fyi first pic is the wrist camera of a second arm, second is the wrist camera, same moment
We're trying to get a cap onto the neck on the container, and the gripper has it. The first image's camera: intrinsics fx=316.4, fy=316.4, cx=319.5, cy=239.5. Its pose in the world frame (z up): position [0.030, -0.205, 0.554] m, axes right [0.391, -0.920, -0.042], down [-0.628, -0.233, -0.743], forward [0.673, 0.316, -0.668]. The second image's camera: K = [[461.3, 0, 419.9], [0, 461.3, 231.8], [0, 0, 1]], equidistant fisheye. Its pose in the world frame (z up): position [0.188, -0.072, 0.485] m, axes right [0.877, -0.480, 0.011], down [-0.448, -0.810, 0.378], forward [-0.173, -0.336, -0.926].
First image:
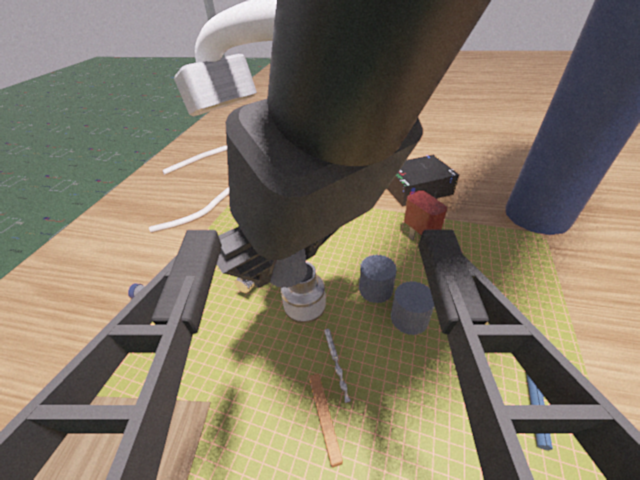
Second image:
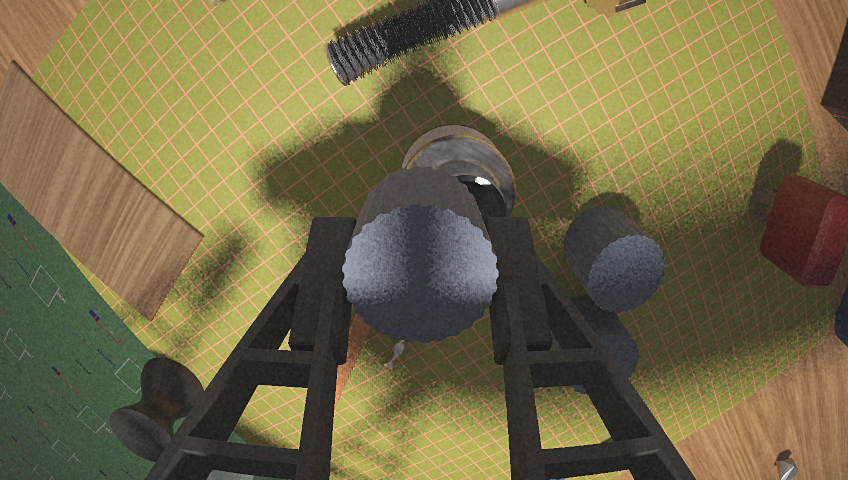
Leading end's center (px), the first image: (286, 272)
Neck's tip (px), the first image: (300, 271)
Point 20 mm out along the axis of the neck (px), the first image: (298, 253)
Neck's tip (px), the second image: (464, 215)
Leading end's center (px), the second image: (420, 224)
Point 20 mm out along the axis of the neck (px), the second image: (473, 245)
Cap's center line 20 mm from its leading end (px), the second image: (420, 257)
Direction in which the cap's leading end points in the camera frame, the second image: [0.00, -0.37, 0.93]
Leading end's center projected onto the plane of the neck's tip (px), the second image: (420, 214)
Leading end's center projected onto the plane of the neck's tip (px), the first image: (287, 278)
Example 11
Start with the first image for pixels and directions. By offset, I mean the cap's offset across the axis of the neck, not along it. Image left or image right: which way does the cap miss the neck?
Image left
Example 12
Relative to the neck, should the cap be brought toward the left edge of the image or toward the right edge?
It should be brought toward the right edge.
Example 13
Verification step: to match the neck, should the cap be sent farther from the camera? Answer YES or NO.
YES
